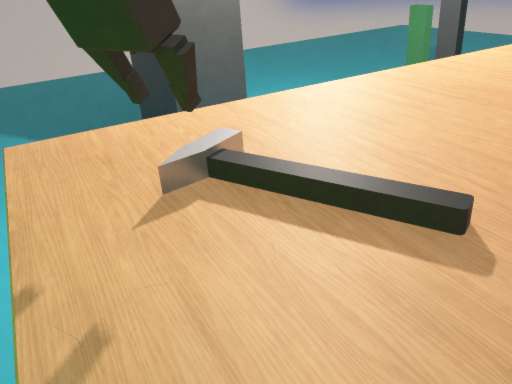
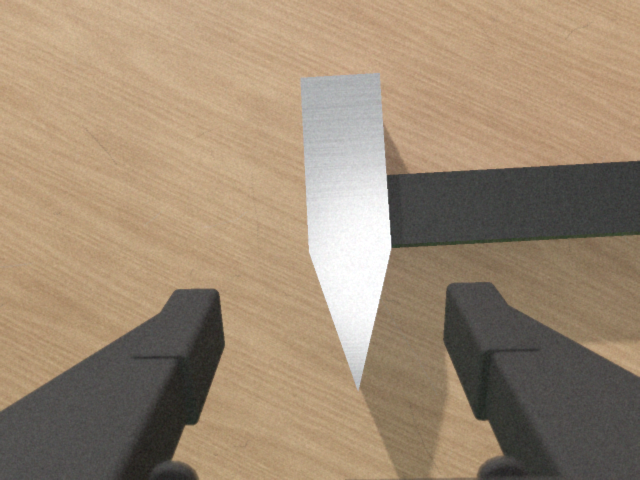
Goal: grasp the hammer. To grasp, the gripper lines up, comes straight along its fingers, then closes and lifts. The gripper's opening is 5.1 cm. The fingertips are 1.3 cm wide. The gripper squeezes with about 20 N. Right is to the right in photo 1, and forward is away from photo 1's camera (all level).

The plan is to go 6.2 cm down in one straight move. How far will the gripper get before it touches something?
All the way
